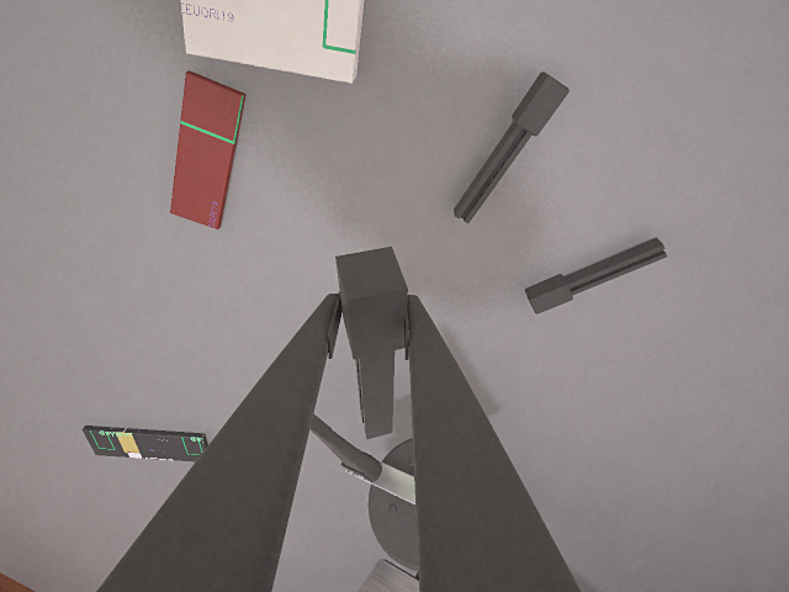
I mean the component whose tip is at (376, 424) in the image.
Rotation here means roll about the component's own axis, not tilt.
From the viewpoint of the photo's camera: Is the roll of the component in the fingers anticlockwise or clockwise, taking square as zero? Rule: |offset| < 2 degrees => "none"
anticlockwise
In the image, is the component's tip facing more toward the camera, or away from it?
away
